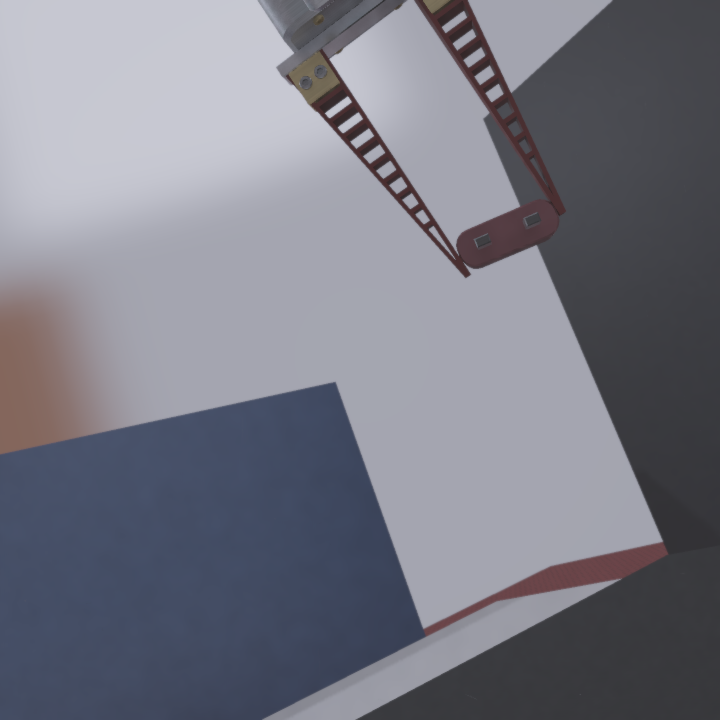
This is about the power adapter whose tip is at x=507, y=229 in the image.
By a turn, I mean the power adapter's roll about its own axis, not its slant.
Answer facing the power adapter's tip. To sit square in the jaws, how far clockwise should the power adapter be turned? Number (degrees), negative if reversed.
-11
